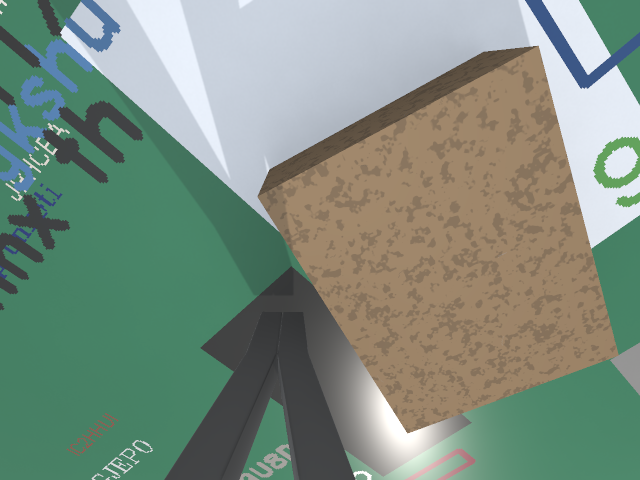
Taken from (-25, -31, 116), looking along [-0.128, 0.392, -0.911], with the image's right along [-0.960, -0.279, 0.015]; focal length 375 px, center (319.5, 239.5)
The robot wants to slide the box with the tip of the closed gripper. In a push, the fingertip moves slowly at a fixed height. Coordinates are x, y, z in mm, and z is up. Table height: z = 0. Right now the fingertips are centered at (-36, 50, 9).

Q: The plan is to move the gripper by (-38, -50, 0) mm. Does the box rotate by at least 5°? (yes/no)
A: yes

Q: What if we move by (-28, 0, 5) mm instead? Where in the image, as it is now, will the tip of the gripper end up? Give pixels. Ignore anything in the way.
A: (360, 350)

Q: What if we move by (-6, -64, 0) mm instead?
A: (356, 152)
